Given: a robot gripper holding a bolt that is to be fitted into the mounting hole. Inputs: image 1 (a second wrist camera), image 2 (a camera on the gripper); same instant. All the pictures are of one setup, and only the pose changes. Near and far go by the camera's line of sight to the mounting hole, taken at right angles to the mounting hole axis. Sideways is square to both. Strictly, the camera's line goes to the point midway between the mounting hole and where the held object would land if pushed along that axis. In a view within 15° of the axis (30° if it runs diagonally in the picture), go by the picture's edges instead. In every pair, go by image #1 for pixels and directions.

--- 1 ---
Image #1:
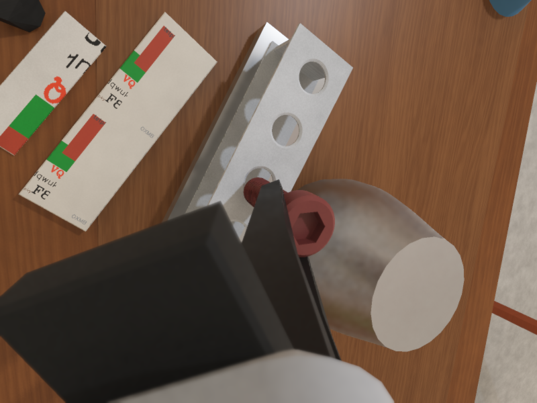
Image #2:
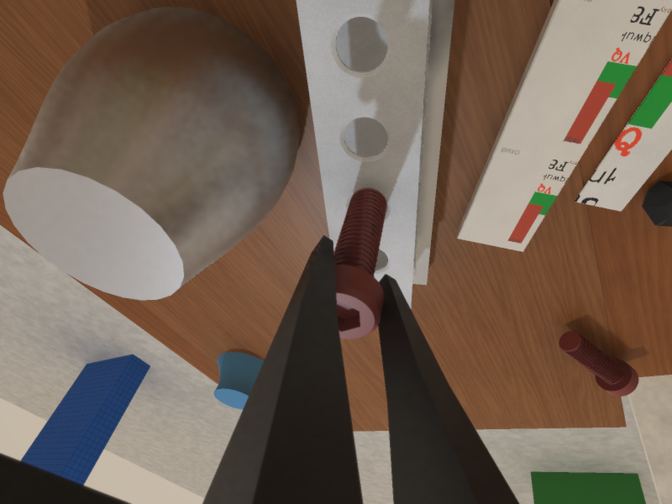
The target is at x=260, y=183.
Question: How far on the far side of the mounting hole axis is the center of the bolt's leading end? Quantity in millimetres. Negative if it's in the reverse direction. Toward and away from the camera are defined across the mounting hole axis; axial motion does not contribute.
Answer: -1
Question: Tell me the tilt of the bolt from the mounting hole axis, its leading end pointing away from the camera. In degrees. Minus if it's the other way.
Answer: 0.8
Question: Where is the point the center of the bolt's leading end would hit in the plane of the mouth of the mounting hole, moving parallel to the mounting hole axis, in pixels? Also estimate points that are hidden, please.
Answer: x=255, y=190

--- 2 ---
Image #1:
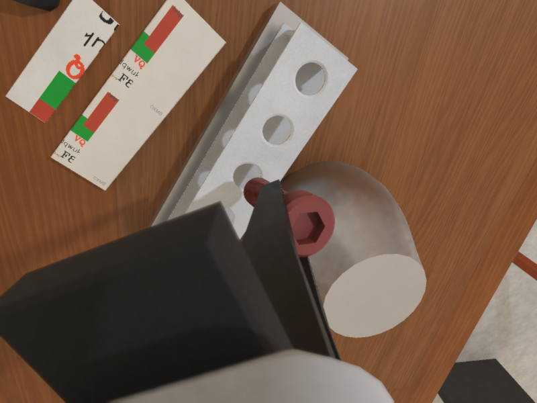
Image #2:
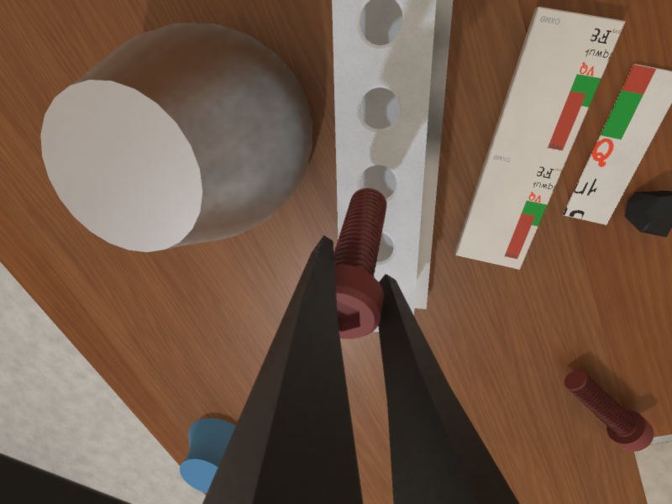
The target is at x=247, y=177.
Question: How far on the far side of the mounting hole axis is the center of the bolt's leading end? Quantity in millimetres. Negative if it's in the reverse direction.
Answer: 0
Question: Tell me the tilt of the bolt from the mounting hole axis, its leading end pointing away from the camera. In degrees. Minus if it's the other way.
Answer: 8.6
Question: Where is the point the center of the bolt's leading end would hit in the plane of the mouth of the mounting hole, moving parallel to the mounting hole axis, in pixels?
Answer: x=251, y=175

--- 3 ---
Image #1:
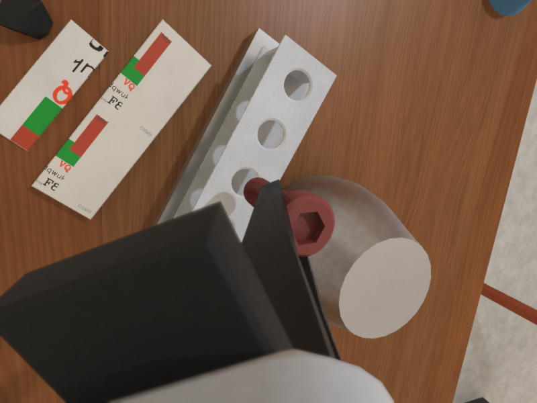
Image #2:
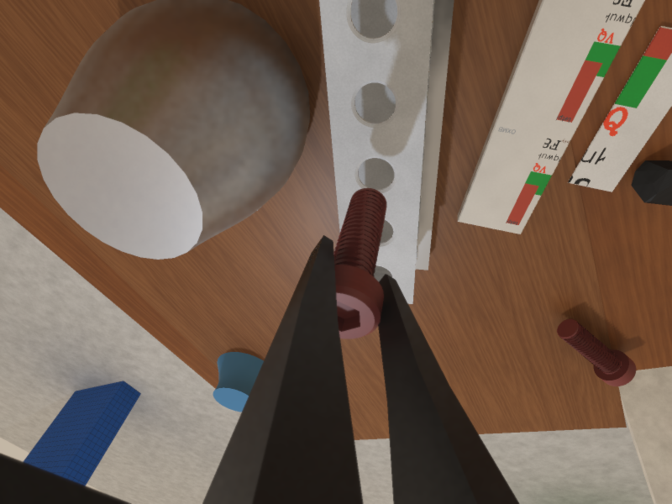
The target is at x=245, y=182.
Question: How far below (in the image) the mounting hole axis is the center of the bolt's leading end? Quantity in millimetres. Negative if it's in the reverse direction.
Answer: 0
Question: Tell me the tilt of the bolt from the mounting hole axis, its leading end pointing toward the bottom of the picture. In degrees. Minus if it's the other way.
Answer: 0.0
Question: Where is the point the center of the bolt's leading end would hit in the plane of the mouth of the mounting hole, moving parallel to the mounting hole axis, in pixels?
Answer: x=245, y=182

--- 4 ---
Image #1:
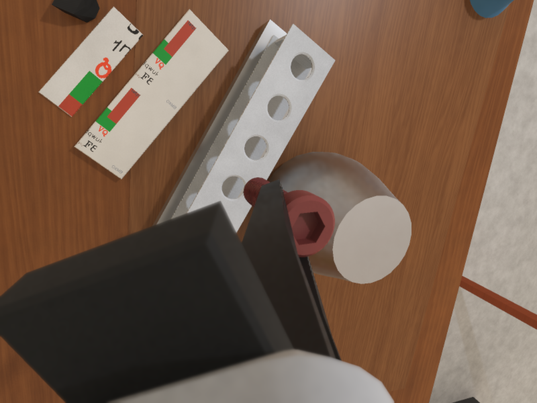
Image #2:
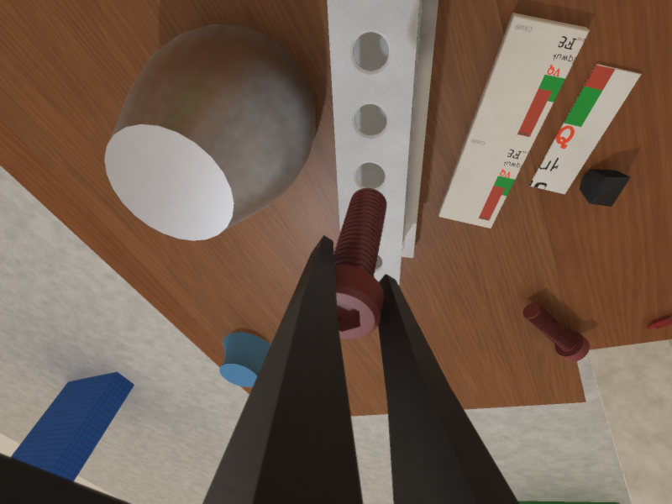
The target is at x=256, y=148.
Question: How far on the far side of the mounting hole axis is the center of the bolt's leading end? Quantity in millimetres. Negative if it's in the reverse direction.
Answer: -9
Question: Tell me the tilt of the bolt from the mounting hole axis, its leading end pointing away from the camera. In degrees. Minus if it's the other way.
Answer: 0.0
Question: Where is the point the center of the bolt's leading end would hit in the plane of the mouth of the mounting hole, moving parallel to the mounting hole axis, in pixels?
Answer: x=230, y=172

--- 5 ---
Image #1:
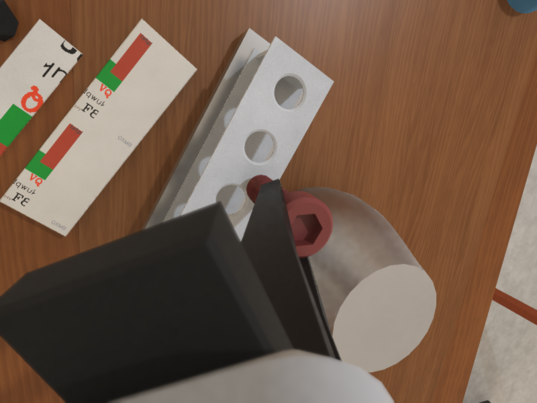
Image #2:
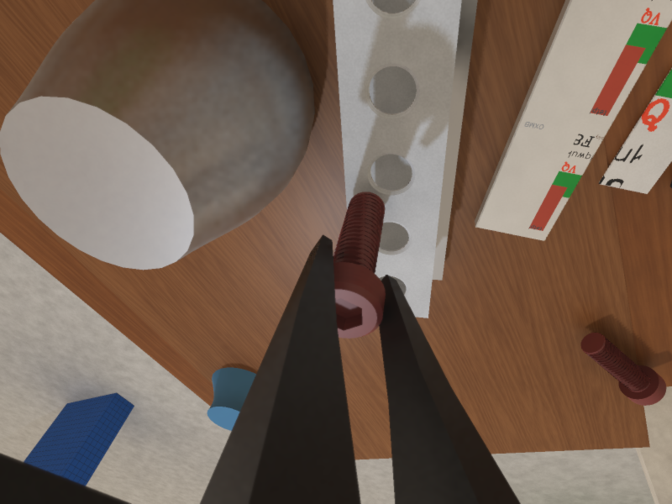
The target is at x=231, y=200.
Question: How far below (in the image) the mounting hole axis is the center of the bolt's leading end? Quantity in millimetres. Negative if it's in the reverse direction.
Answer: -7
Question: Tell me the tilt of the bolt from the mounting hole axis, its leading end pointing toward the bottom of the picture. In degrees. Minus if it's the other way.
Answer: -1.0
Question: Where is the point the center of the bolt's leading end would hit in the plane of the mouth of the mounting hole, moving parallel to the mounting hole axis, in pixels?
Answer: x=257, y=186
